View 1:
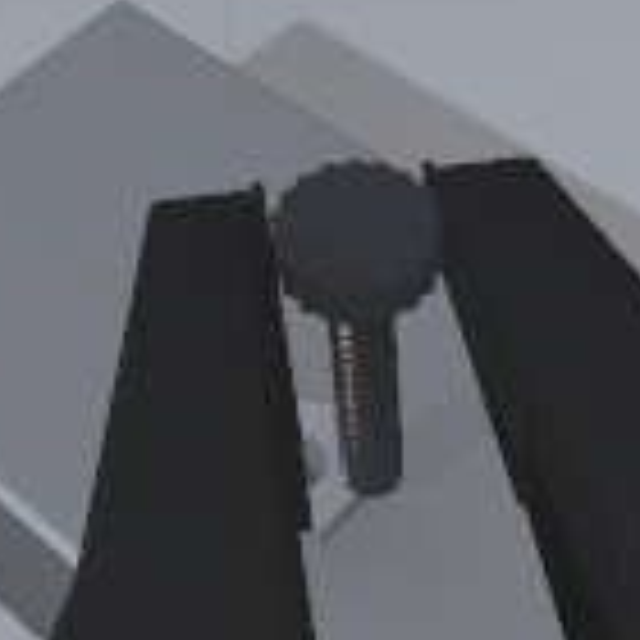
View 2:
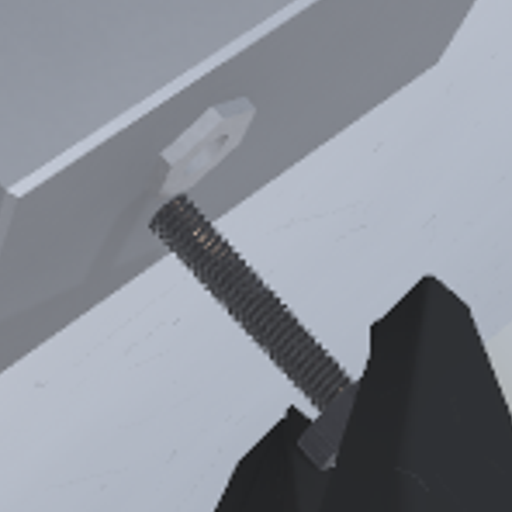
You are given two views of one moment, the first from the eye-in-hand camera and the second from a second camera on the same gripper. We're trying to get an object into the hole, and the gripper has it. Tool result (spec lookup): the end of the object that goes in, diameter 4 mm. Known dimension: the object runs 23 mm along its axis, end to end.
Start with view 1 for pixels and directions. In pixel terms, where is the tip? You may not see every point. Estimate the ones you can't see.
[371, 471]
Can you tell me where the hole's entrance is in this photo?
[292, 461]
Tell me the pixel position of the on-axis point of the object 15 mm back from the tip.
[362, 319]
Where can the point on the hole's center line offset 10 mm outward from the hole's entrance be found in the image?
[282, 364]
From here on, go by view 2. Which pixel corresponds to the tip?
[166, 210]
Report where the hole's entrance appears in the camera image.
[206, 154]
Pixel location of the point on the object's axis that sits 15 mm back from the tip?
[294, 350]
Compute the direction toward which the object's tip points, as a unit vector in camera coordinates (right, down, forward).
[-0.67, -0.74, 0.09]
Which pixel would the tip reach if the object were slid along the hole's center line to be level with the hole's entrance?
[155, 198]
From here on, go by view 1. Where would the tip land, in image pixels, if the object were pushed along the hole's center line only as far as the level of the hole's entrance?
[372, 484]
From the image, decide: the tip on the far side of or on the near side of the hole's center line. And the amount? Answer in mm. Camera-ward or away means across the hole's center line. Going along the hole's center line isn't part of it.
2.0 mm to the near side
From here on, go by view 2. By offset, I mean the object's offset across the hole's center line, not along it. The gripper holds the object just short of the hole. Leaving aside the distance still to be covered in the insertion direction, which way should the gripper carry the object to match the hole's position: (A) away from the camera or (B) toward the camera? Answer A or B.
A
